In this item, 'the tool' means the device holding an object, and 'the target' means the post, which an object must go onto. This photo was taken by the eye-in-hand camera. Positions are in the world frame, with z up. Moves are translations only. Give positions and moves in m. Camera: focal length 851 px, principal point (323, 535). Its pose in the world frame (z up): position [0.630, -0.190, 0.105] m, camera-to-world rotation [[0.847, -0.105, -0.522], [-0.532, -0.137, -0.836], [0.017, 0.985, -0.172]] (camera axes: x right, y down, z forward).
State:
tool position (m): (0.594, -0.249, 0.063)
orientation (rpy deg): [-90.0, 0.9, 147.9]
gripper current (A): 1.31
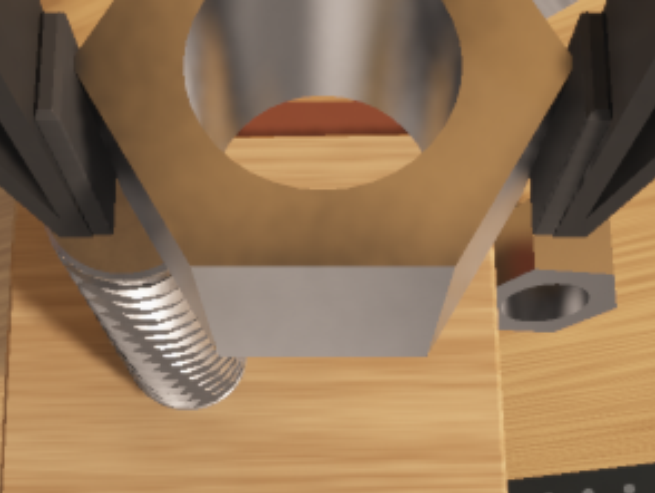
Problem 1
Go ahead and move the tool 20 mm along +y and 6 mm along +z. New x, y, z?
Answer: (0.594, -0.229, 0.069)
